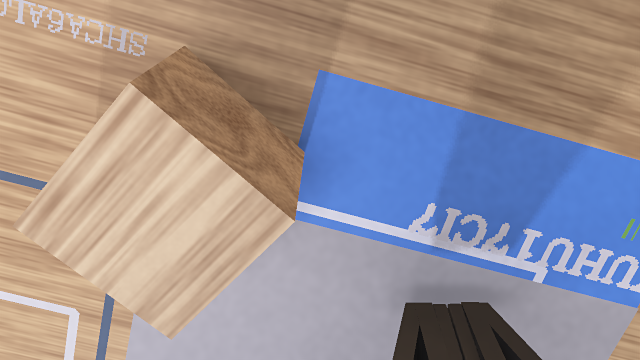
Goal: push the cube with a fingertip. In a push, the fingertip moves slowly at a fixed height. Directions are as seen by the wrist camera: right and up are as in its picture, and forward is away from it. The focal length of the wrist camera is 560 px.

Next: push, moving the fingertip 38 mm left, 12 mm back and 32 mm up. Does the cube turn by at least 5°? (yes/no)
yes
